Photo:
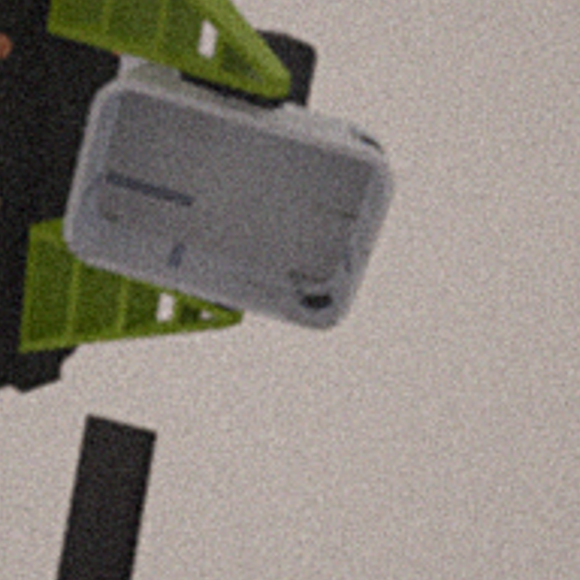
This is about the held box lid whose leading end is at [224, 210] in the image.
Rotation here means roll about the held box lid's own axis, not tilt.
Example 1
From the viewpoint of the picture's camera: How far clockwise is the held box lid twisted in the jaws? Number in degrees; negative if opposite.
6

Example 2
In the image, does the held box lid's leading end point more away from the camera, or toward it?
toward

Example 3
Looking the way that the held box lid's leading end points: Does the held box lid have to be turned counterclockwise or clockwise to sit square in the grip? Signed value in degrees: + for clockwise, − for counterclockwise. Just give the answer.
6
